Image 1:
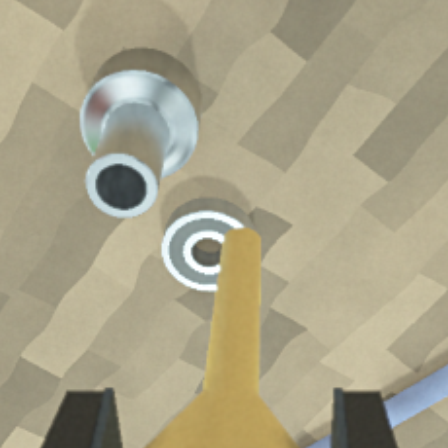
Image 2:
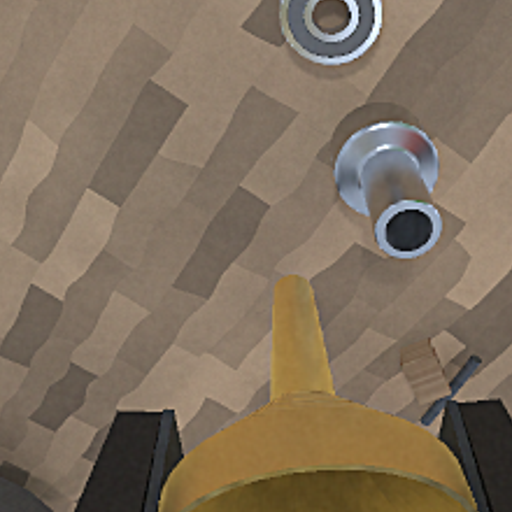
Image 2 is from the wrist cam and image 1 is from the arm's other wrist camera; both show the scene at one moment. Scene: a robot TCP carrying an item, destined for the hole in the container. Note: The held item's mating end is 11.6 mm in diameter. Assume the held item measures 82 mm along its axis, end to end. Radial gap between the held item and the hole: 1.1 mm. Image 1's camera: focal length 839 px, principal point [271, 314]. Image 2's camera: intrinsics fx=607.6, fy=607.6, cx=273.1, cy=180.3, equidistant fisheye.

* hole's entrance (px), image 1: [121, 187]
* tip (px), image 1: [242, 241]
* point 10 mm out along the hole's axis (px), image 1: [115, 206]
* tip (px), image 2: [292, 292]
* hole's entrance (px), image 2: [408, 230]
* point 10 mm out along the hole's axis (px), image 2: [415, 250]
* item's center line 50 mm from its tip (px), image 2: [305, 426]
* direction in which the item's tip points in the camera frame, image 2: [-0.01, -0.28, 0.96]
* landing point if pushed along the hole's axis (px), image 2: [290, 233]
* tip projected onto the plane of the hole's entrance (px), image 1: [244, 188]
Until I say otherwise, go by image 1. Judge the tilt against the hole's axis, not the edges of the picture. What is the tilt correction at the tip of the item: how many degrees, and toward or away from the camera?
11° away from the camera
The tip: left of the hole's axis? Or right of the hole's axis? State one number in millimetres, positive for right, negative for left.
32
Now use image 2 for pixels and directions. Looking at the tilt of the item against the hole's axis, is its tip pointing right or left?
left
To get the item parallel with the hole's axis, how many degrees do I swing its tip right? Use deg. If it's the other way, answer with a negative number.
4
